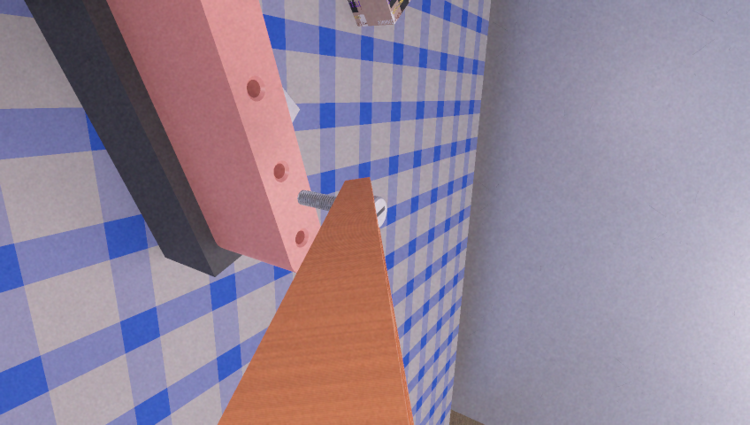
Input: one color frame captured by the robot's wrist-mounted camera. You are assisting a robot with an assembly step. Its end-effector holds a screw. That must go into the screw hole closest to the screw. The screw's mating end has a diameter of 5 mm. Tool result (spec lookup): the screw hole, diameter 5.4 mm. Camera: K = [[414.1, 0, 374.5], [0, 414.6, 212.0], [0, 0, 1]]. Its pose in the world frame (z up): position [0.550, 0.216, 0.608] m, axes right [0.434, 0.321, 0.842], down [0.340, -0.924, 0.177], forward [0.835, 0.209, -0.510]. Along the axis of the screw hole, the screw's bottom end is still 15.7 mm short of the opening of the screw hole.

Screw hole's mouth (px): [281, 171]
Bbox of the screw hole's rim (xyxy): [275, 163, 287, 179]
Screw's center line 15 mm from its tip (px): [339, 205]
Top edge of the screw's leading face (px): [303, 189]
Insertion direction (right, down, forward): [-0.84, -0.18, 0.51]
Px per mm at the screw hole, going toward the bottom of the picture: 2.9
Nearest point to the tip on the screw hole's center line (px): [316, 177]
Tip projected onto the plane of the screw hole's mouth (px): [267, 189]

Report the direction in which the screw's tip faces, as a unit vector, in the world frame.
[0.00, 0.00, -1.00]

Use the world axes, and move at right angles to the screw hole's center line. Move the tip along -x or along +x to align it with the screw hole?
+x

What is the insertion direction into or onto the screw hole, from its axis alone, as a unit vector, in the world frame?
[0.00, 0.00, -1.00]

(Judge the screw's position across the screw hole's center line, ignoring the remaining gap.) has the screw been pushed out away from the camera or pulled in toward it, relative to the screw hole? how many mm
pulled in toward the camera, 5.0 mm

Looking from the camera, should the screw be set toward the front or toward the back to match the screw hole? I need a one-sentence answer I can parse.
It should be set toward the back.

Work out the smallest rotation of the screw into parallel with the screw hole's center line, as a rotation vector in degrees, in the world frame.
[0, 0, 0]

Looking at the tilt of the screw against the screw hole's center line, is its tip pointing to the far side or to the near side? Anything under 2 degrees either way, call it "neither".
neither
